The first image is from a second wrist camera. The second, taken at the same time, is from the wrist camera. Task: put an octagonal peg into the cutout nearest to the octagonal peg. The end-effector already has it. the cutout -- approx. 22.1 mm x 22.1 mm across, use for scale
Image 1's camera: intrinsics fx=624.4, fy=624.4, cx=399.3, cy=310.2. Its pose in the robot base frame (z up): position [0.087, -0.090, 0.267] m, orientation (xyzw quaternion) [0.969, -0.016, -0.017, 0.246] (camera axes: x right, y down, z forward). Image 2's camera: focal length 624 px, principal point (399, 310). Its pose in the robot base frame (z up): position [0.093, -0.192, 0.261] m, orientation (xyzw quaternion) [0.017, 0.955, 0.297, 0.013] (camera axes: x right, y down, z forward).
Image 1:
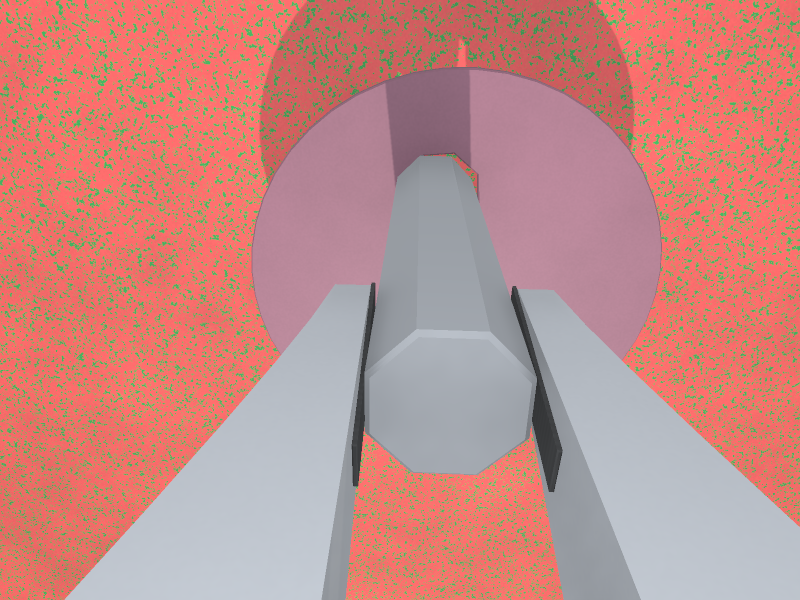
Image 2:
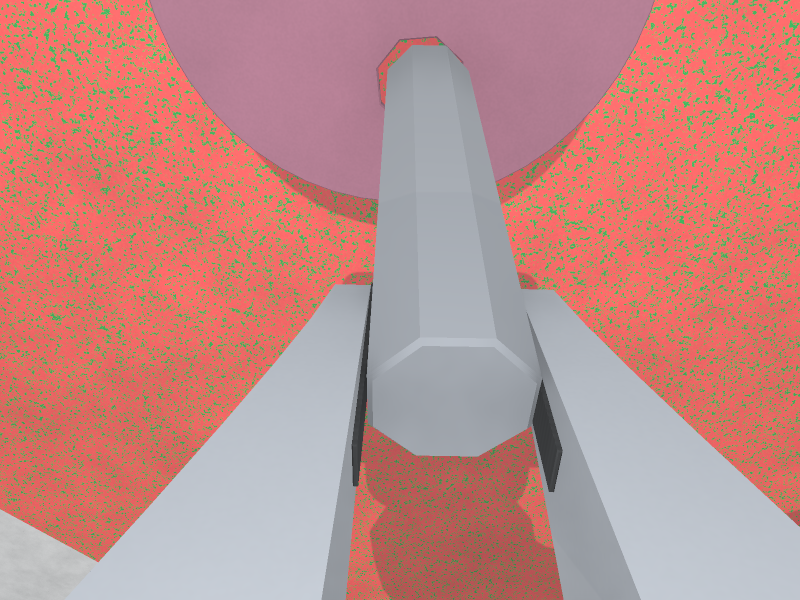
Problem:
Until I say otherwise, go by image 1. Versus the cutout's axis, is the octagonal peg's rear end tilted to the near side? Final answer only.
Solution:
Yes
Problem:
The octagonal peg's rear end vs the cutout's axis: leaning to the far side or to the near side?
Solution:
Near side
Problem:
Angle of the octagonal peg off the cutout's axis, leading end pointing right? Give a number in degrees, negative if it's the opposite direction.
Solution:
0.0
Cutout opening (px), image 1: (439, 192)
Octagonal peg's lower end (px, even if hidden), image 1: (433, 192)
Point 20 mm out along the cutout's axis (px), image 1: (442, 216)
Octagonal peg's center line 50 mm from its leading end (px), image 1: (437, 247)
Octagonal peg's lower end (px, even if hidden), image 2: (427, 86)
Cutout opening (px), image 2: (420, 83)
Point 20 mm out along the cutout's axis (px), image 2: (421, 106)
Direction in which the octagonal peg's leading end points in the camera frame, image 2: [0.01, -0.63, 0.78]
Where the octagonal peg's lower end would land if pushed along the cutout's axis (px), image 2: (427, 85)
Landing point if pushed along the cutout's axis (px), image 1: (433, 191)
